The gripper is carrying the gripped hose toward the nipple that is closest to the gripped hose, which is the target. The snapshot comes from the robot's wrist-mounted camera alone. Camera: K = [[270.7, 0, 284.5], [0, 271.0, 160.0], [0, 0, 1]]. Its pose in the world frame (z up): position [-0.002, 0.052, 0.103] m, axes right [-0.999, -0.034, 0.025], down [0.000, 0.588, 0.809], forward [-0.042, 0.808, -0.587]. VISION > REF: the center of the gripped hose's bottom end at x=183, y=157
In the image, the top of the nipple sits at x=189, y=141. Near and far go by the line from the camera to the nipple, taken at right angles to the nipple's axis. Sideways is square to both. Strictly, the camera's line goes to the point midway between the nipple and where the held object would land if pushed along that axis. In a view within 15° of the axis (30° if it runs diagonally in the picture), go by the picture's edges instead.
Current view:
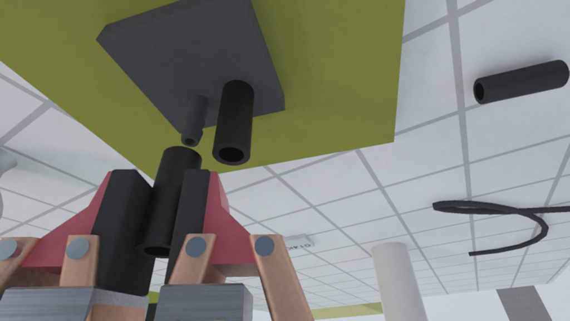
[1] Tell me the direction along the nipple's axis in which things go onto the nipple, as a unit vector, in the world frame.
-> [0.00, 0.00, -1.00]
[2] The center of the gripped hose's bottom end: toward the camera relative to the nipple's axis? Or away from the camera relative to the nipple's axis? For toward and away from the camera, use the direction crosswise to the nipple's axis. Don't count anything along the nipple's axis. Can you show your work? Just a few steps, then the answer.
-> Leading end at x=183, y=157, nipple at x=189, y=141
Gap along the axis ≈ 9.5 mm
Pushed straight on, it lands at x=188, y=135
Its miss has a component of 6.1 px toward the camera
Scale that way ≈ 1.76 px/mm
Offset = 6.1 / 1.76 = 3.5 mm
Answer: Toward
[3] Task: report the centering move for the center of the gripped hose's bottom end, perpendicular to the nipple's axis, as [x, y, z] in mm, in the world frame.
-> [0.4, 3.6, 0.0]
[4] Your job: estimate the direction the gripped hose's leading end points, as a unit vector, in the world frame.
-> [0.00, 0.00, -1.00]
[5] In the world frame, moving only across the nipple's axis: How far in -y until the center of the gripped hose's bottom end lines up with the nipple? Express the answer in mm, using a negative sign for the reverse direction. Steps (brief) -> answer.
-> Move right ≈ 1.0 mm, along [-0.93, 0.37, 0.00]
Move away from the camera ≈ 3.4 mm, along [0.37, 0.93, 0.00]
y: 1.0 × 0.37 + 3.4 × 0.93 = 3.5 mm
Answer: -3.5
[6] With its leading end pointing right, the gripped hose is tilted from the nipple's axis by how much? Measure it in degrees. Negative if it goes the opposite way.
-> 0
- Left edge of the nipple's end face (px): x=181, y=139
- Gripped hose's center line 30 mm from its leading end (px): x=160, y=248
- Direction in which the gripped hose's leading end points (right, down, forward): [-0.02, -0.81, 0.59]
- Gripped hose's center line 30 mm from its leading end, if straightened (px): x=160, y=248
